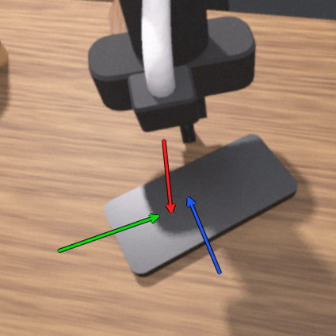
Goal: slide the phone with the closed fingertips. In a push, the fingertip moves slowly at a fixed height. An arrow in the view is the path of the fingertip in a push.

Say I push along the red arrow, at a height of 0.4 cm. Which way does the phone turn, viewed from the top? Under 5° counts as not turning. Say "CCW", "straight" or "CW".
CCW
